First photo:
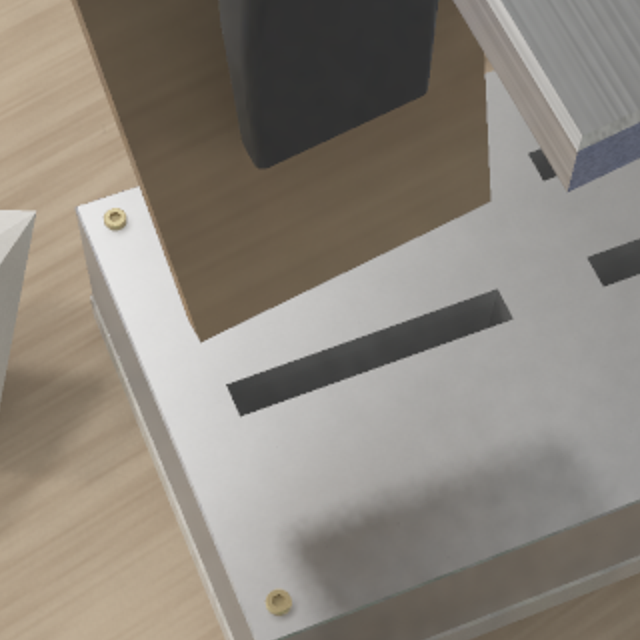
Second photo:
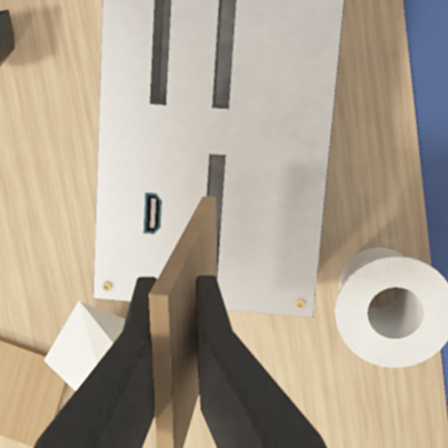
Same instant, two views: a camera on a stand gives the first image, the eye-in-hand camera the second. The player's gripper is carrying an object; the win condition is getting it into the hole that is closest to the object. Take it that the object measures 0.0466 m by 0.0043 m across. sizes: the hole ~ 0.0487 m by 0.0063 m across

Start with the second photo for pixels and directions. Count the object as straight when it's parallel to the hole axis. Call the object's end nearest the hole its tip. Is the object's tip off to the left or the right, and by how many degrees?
The right, 6°
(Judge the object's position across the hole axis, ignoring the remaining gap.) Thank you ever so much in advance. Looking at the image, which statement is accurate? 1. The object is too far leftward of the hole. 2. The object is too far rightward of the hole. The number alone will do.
2
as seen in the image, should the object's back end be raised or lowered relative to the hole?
it should be raised.
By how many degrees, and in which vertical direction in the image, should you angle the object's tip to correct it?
7° down
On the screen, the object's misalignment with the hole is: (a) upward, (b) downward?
(b) downward
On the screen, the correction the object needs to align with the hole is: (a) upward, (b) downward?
(a) upward
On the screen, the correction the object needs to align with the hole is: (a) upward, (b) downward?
(a) upward
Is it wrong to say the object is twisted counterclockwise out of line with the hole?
No
